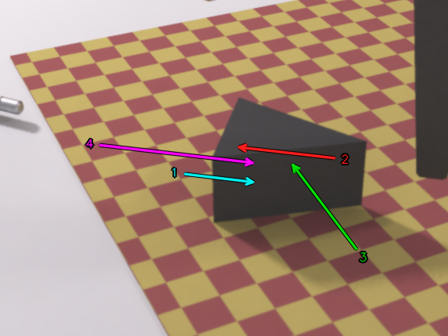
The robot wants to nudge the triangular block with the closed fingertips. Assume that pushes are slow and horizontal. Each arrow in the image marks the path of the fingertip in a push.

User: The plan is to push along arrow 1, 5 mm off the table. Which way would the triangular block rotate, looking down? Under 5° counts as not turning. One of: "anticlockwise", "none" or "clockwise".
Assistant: none
